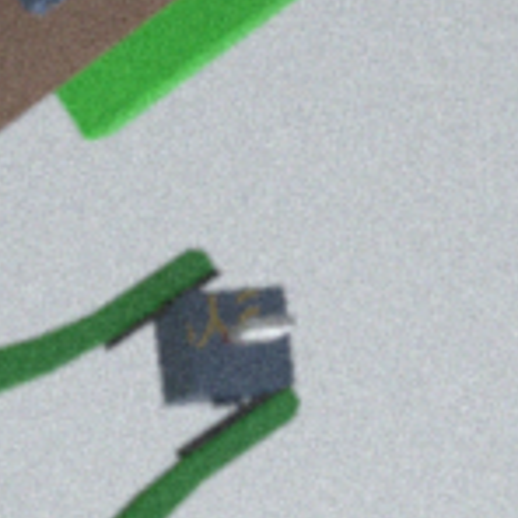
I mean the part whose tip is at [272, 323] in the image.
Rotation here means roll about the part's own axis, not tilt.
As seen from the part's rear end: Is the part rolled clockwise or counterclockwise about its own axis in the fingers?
counterclockwise

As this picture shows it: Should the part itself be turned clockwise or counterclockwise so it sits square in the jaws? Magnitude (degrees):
28 degrees counterclockwise

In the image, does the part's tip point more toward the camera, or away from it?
toward

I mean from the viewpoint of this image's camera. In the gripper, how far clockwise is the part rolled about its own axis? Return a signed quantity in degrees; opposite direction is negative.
28

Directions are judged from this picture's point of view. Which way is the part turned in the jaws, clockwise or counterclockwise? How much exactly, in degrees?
28 degrees clockwise
